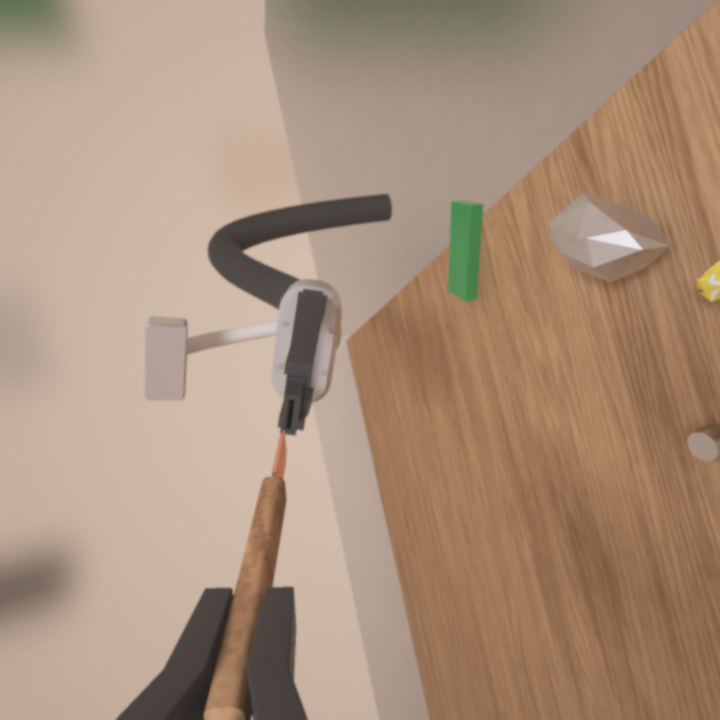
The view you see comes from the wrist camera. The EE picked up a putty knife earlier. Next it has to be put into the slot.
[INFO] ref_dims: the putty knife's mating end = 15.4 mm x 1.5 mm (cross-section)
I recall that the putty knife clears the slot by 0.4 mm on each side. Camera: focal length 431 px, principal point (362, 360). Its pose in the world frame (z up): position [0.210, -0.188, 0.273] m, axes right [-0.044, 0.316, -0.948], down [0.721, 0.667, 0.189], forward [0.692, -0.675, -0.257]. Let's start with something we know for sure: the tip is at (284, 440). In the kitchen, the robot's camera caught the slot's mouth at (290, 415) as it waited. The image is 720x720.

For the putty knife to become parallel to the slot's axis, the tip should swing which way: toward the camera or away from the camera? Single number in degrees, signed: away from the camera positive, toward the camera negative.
6
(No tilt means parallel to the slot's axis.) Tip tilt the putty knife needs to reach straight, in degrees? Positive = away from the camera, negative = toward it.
+6°
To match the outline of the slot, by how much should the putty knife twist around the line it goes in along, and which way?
Clockwise, 10°.
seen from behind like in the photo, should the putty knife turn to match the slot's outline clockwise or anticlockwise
clockwise
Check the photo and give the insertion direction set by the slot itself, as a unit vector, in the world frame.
[0.43, -0.87, -0.25]
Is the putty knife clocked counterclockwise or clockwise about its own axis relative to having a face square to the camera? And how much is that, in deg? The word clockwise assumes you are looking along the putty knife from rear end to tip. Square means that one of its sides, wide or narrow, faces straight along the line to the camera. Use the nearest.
Counterclockwise, 14 degrees
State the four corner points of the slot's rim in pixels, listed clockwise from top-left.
(290, 400), (294, 401), (290, 429), (286, 429)
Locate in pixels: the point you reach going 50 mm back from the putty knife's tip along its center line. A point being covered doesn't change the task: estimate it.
(267, 525)
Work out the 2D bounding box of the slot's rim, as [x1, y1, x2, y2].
[286, 400, 294, 429]
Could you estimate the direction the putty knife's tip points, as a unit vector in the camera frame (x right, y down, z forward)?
[-0.04, -0.41, 0.91]
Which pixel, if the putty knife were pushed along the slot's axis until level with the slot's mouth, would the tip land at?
(290, 415)
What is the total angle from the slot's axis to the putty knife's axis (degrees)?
6 degrees
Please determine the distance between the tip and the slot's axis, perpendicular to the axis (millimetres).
0.1 mm
